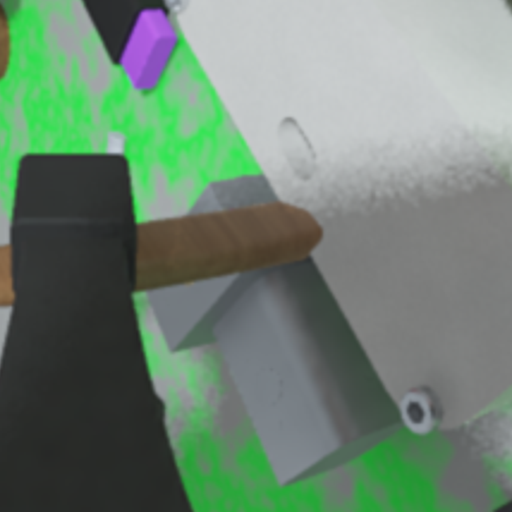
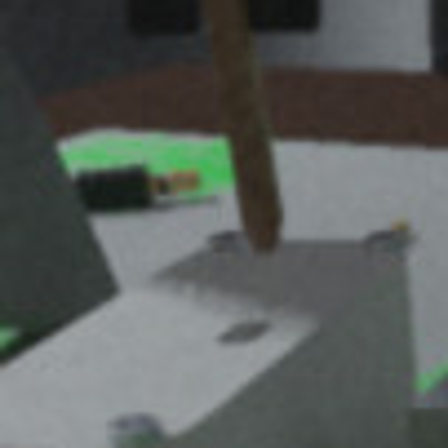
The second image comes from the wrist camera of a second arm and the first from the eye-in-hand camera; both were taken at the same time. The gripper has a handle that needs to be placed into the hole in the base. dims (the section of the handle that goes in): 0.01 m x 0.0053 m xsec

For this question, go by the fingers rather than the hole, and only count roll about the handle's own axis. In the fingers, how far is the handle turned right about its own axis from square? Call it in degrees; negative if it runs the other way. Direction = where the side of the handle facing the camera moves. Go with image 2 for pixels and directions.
-16
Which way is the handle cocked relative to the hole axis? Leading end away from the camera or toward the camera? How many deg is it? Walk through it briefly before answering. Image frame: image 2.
If it were straight, the handle would be seen about 76° from end-on
It's seen about 80° from end-on
Its tail end leans 80 - 76 = 4° away from the camera, so its leading end points toward the camera
Final answer: 4° toward
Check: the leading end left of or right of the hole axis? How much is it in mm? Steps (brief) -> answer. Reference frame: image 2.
Leading end at (267, 248), hole at (245, 332)
Gap along the axis ≈ 8.0 mm
Pushed straight in, it lands at (273, 300)
Its miss has a component of 31.7 px right
Scale that way ≈ 6.86 px/mm
Offset = 31.7 / 6.86 = 4.6 mm
Final answer: 4.6 mm right
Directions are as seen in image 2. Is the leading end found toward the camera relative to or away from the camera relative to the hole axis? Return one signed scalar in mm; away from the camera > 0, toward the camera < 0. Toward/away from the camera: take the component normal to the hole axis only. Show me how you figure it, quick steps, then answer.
Image 2: leading end at (267, 248), hole at (245, 332)
Image 1: leading end at (310, 226), hole at (296, 148)
Let g be the gap along the axis, d the offset away from image 2's camera, and s the offset to the right in image 2
s ≈ 4.6 mm
In image 2 it looks 11.9 mm out along the axis: 0.96 g + 0.28 d = 11.9
In image 1 it looks -0.5 mm out along the axis: 0.79 g - 0.53 d + 0.29 s = -0.5
Solving: g = 7.9 mm, d = 15.3 mm
Final answer: 15.3
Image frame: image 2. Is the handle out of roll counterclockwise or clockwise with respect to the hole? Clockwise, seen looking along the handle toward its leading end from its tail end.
counterclockwise
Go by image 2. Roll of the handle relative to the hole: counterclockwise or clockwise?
counterclockwise
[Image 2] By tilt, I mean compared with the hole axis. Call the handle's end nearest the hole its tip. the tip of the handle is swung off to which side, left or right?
right
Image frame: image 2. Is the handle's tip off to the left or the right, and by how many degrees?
The right, 3°
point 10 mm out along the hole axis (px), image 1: (245, 155)
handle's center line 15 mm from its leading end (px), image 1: (228, 241)
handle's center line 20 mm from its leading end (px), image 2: (244, 111)
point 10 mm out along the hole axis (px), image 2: (236, 263)
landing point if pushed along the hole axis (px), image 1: (351, 217)
